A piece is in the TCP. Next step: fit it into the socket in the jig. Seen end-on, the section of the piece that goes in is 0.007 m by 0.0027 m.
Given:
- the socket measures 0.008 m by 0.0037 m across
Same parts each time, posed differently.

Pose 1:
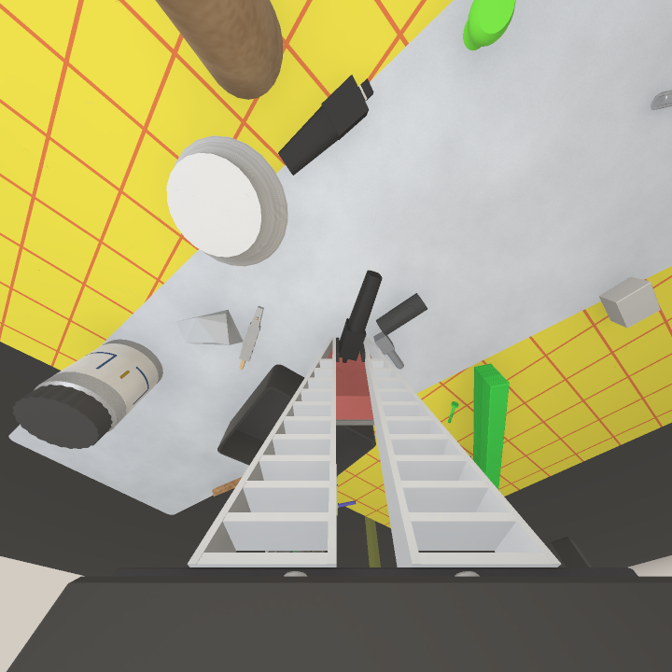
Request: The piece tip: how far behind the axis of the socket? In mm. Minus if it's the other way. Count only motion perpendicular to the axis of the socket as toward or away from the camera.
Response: -2
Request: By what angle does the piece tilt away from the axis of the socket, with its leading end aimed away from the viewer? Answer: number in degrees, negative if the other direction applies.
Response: -1
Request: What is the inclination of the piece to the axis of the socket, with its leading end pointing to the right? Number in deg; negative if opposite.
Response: -15
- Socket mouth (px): (338, 369)
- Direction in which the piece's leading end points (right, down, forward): [-0.27, 0.84, 0.47]

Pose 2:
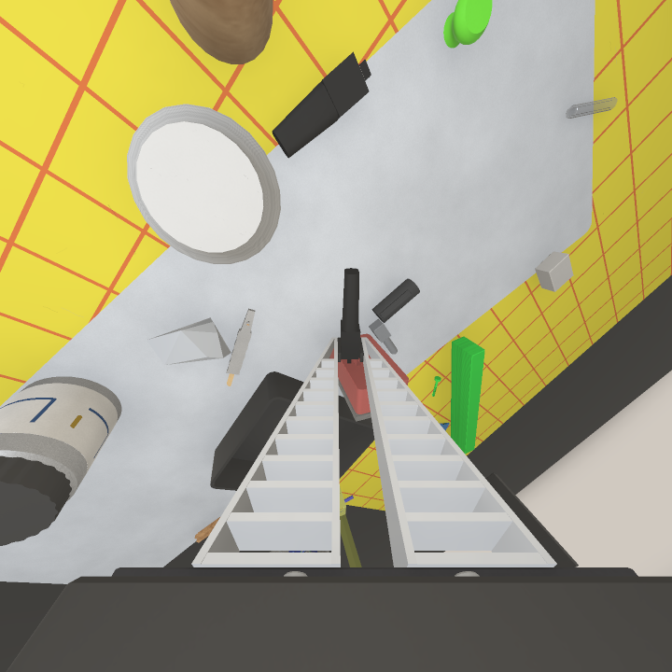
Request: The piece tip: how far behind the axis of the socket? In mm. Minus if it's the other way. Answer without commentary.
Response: -1
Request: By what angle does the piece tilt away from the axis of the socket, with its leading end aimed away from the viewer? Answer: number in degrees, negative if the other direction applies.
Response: 0
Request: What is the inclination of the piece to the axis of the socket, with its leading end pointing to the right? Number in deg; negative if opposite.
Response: 0
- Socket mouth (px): (356, 361)
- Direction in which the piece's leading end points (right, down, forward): [0.00, 0.87, 0.49]

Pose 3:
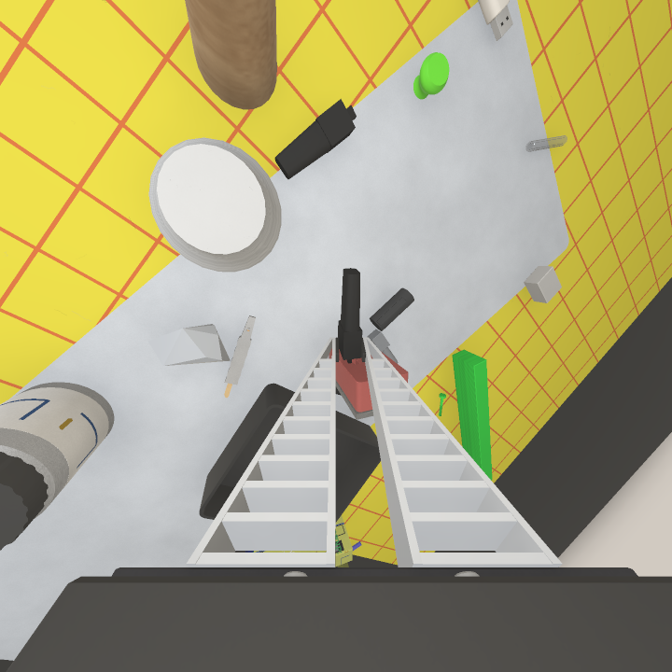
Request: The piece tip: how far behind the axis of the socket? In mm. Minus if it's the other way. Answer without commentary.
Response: 0
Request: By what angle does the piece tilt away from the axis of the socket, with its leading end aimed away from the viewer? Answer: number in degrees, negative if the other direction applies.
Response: +11
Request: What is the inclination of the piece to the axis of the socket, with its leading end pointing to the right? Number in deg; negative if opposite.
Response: -2
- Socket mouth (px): (355, 361)
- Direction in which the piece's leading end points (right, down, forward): [0.00, 0.87, 0.49]
